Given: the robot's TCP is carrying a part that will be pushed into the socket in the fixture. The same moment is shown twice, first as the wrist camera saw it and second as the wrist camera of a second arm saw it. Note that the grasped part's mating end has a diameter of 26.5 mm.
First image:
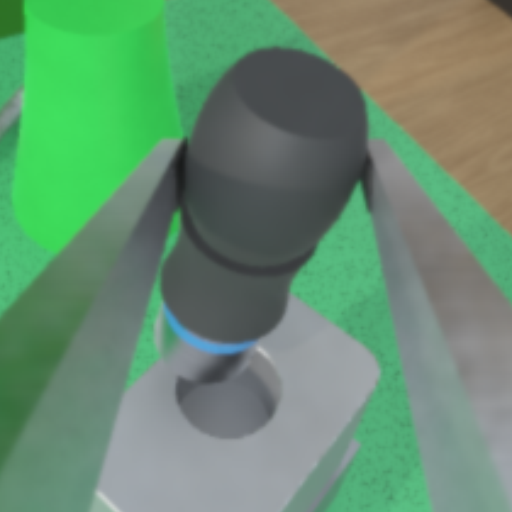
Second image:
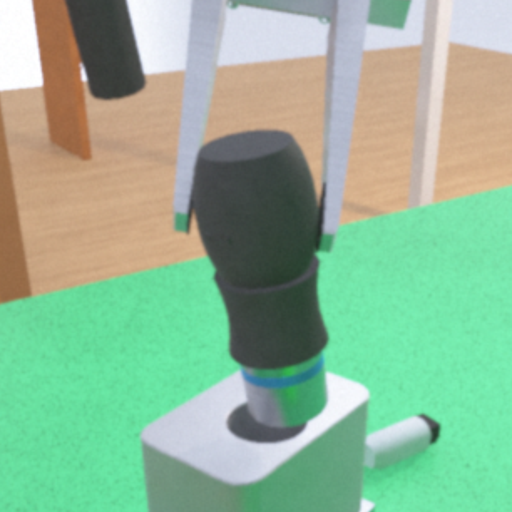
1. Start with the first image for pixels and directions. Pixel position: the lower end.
x=204, y=338
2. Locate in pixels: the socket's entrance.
x=228, y=386
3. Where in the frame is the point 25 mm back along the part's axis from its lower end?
x=226, y=281
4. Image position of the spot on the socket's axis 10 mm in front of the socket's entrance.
x=231, y=367
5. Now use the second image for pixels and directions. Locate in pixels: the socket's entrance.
x=266, y=420
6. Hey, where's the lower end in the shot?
x=289, y=404
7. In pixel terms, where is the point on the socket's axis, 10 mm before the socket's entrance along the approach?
x=266, y=394
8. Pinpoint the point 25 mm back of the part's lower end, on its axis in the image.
x=277, y=337
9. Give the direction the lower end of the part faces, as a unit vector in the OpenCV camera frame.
[0.14, 0.82, 0.55]
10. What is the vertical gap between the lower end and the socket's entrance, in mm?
10.6
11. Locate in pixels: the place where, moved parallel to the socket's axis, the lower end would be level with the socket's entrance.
x=288, y=431
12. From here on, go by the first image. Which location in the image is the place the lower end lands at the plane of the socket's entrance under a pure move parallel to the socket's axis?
x=202, y=359
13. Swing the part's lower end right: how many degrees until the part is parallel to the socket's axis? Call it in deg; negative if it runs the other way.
8.3
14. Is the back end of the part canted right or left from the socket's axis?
right
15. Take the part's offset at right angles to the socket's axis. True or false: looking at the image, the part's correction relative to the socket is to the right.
True
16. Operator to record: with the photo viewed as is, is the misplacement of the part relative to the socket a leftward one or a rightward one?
Leftward
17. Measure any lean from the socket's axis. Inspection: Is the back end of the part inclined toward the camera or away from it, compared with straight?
The back end is inclined 2.9° away from the camera.
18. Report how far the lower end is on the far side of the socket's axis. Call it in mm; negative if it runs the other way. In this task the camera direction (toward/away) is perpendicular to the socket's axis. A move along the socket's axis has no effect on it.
6.6
